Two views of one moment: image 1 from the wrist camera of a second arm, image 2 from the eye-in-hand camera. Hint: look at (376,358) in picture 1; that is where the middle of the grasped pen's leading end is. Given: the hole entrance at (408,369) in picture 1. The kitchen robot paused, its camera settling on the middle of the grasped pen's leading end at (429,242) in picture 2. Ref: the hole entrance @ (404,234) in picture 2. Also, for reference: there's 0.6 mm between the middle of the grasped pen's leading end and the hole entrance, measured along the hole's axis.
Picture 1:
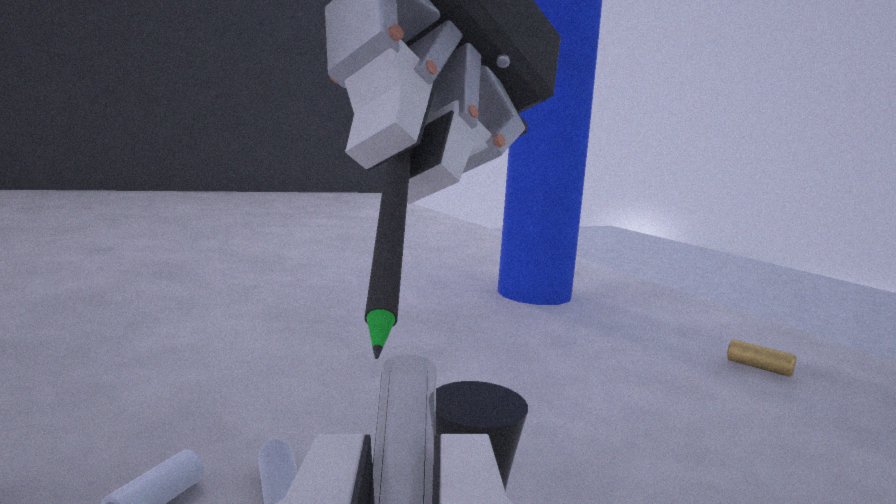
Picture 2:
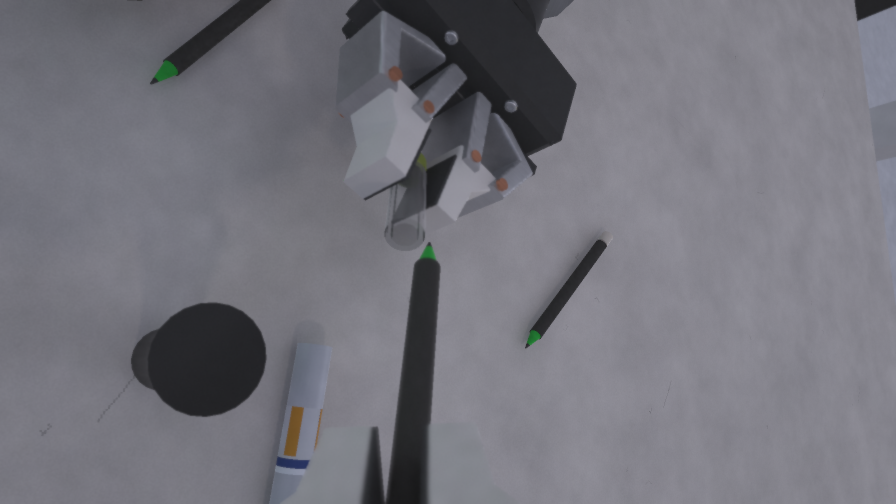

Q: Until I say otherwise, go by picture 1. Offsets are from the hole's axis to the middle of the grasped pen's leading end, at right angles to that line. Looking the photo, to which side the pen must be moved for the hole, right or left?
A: Right
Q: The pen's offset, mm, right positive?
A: -7 mm
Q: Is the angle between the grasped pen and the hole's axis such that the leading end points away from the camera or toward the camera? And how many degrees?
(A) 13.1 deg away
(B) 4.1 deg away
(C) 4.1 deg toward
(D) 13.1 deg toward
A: C
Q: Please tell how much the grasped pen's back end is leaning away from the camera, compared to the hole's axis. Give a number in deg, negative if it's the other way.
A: +4.1
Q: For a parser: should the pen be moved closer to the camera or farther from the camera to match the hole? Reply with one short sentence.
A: It should be moved farther from the camera.
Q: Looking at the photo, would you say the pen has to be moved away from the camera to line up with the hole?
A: Yes
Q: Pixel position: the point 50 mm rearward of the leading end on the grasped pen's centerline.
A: (392,213)
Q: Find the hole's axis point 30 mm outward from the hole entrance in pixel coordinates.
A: (414,267)
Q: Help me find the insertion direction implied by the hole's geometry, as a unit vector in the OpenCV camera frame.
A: [0.00, 0.72, -0.70]
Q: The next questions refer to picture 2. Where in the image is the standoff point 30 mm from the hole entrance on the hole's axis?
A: (399,303)
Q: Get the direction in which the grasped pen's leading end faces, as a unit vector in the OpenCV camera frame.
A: [0.03, -0.64, 0.77]
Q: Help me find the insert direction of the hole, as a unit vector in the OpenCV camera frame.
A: [-0.02, -0.60, 0.80]
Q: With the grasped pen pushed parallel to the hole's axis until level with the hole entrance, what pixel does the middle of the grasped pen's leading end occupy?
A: (429,241)
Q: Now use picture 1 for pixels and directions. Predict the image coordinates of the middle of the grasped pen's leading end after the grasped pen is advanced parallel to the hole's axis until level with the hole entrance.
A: (376,360)
